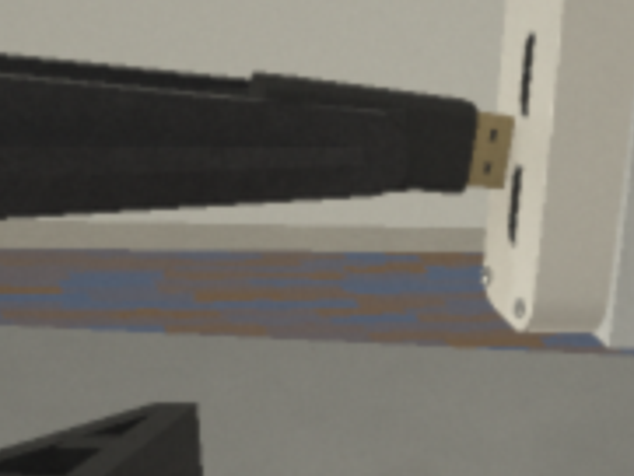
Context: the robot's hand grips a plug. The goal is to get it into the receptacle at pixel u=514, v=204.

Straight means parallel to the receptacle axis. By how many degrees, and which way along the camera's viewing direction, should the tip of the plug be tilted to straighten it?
11° toward the camera

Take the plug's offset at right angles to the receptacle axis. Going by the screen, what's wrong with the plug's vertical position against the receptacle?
It's high

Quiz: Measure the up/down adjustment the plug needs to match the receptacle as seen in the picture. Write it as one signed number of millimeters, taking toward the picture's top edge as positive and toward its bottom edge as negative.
-10.1 mm
